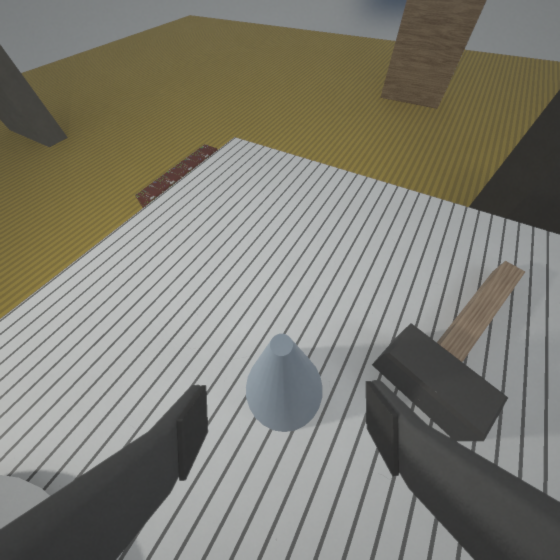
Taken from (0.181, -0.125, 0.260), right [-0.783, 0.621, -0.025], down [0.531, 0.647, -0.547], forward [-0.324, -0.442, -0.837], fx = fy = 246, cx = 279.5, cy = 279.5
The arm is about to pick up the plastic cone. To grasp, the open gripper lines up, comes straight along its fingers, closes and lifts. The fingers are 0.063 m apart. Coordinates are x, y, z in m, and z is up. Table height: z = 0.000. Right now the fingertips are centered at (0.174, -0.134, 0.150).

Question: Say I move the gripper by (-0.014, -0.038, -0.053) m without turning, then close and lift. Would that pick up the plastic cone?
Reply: Yes

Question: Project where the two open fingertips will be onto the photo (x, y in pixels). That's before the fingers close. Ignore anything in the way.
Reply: (220, 352) and (314, 349)

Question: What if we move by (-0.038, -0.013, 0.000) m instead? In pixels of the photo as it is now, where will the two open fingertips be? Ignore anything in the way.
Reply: (263, 328) and (397, 324)

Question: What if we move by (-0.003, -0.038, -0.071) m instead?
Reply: (212, 370) and (300, 367)

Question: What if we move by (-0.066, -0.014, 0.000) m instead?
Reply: (307, 295) and (430, 291)

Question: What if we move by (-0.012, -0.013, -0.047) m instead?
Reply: (236, 384) and (342, 381)

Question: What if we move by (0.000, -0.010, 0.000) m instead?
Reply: (196, 388) and (347, 384)

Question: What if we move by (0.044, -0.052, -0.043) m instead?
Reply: (116, 391) and (224, 388)

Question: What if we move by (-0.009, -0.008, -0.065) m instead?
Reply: (241, 398) and (338, 395)
